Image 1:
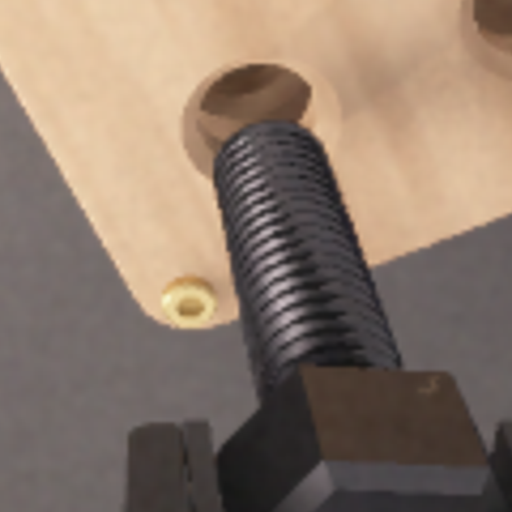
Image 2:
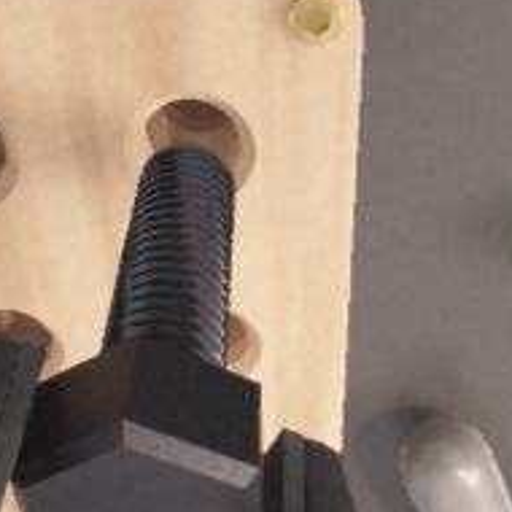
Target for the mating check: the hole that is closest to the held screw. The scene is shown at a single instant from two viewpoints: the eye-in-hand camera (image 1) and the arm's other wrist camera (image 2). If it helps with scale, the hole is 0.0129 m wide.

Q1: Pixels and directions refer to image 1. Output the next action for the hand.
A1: It's lined up and straight, so guide it straight in.
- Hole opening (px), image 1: (260, 125)
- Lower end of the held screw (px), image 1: (269, 167)
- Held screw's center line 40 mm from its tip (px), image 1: (352, 464)
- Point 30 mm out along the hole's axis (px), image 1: (312, 308)
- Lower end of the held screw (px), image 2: (188, 184)
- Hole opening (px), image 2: (190, 152)
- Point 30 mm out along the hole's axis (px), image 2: (168, 297)
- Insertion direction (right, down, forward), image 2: [0.01, -0.65, 0.76]
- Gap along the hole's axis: 8 mm
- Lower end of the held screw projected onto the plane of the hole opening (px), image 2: (192, 152)
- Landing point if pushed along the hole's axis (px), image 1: (258, 126)
